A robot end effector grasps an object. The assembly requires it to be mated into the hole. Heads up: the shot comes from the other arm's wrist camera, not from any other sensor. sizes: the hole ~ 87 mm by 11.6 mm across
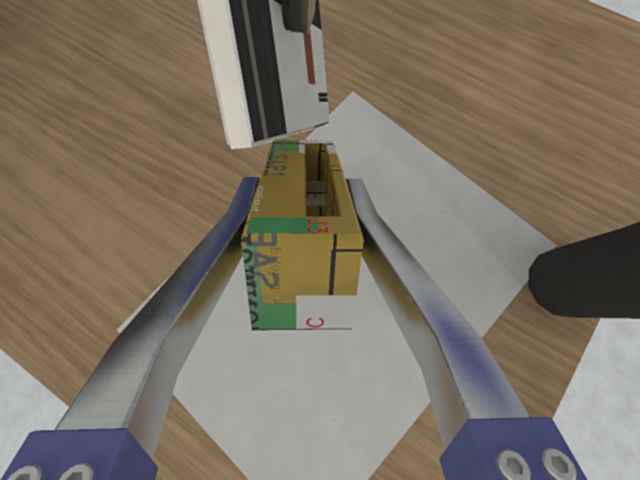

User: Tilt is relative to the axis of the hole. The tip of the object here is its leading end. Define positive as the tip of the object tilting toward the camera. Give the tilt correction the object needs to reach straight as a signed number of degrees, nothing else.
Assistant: -10
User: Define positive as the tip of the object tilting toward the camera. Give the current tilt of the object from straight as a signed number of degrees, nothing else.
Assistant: 10
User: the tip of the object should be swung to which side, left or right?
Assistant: left
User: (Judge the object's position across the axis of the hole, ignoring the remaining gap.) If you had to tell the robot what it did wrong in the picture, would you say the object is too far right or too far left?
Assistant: I'd say it's too far left.
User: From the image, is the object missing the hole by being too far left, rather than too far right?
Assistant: Yes
